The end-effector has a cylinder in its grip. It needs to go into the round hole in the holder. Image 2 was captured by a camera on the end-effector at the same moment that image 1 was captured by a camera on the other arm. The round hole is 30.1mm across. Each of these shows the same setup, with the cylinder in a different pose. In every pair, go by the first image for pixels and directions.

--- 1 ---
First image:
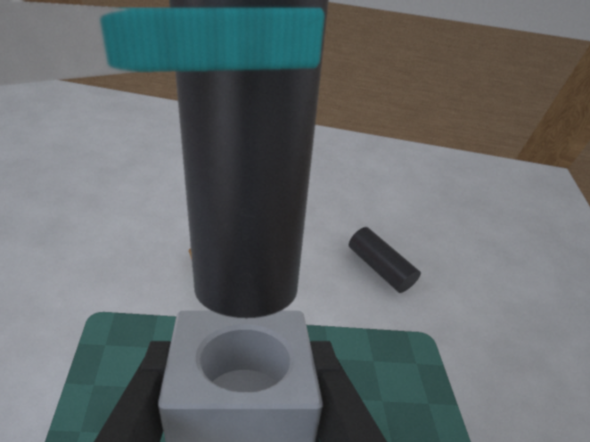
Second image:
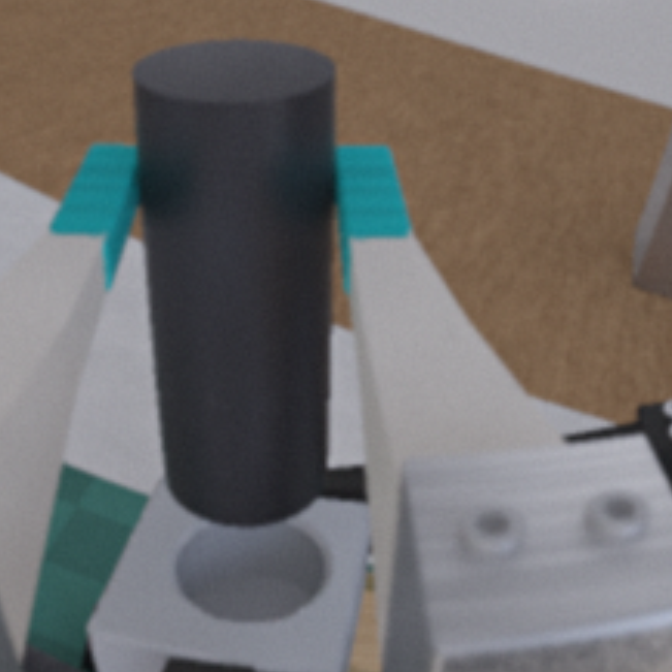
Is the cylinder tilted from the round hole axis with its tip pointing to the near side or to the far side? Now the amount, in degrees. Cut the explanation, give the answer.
0°

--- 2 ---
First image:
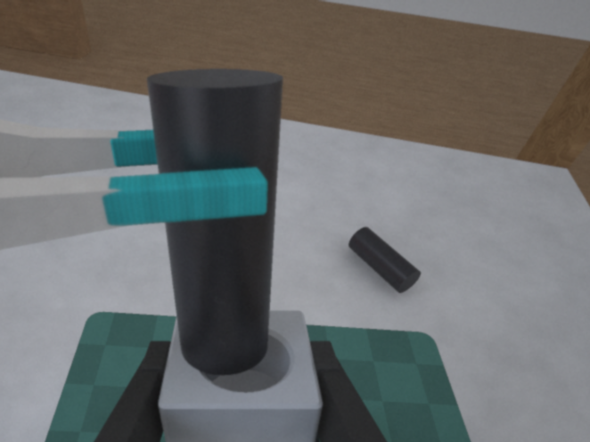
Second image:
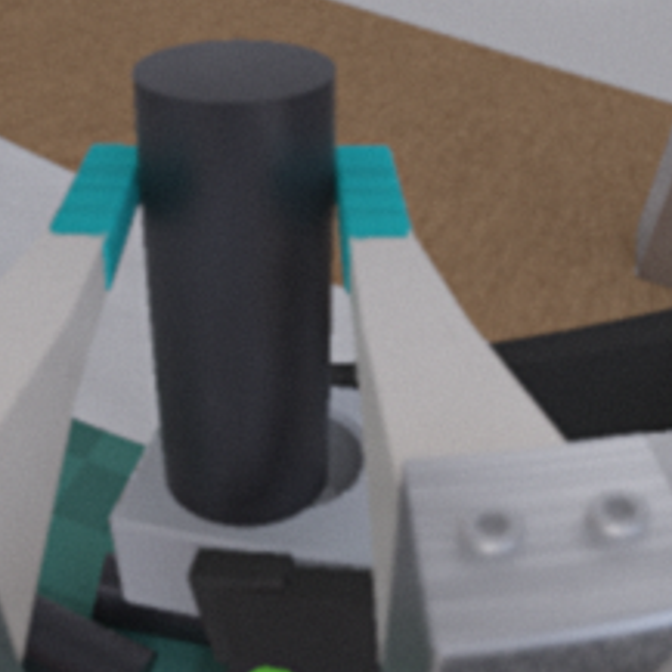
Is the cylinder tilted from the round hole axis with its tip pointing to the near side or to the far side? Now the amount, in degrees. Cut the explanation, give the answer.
0°

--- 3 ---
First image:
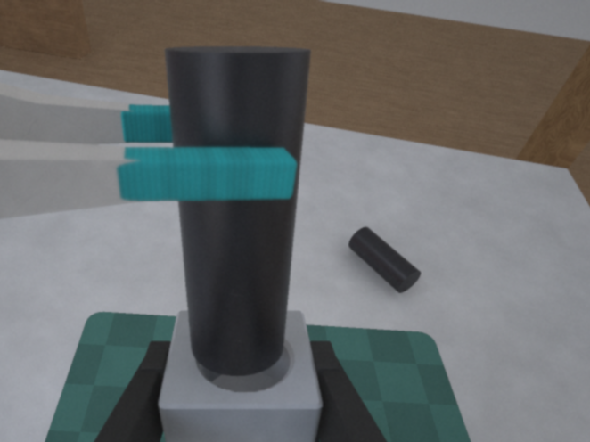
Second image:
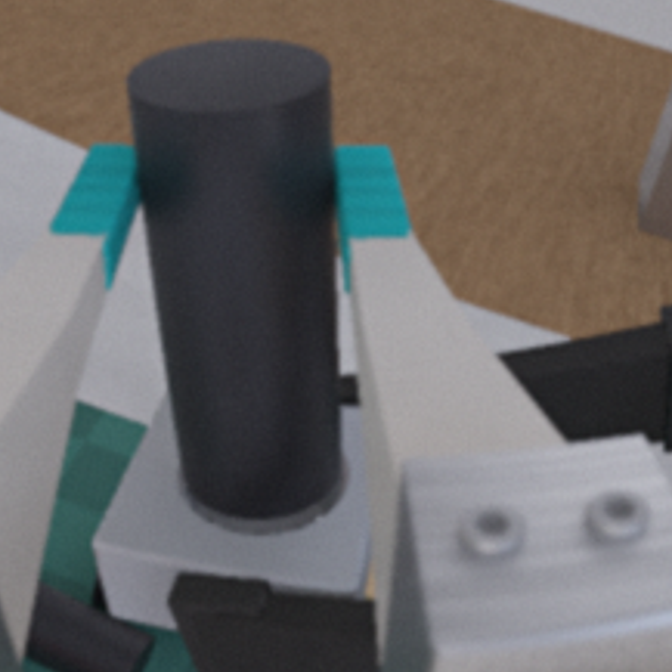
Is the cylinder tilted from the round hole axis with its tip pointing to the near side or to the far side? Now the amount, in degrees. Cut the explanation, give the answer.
Near side, 2°

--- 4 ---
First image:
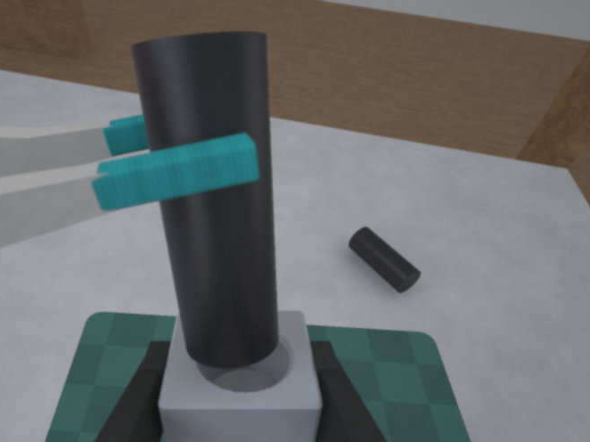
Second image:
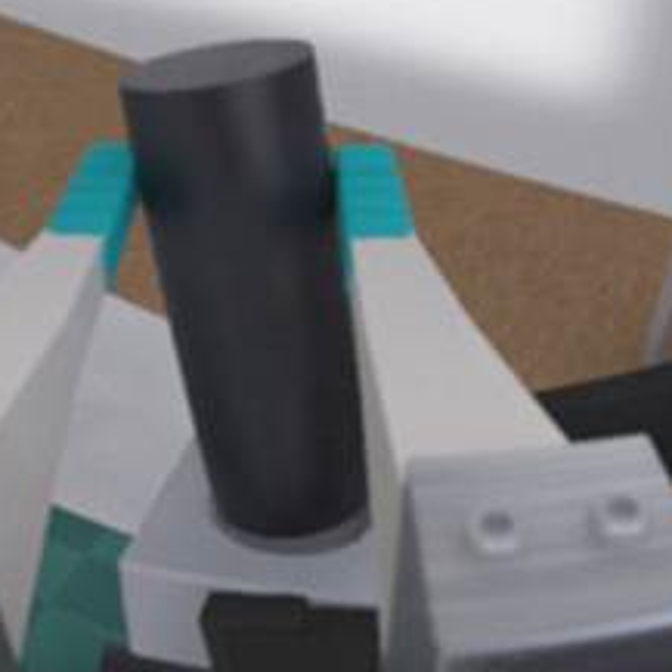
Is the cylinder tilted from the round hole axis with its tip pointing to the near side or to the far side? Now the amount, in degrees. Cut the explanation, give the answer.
Near side, 8°

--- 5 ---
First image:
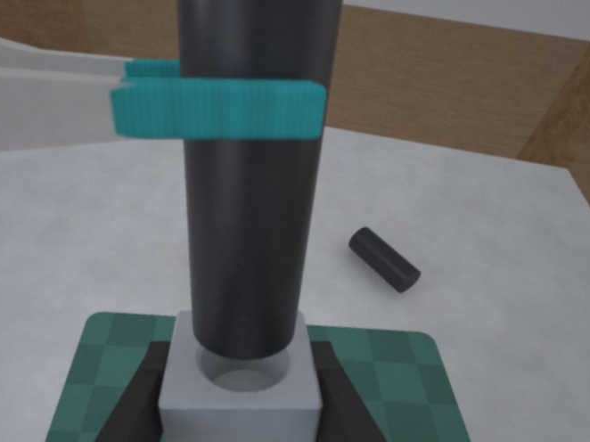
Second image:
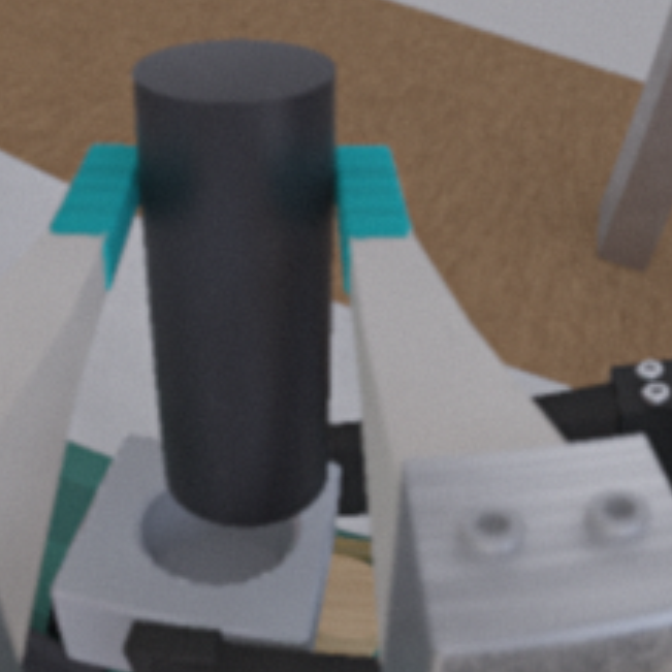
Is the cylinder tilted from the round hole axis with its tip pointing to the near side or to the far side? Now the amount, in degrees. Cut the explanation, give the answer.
Near side, 2°
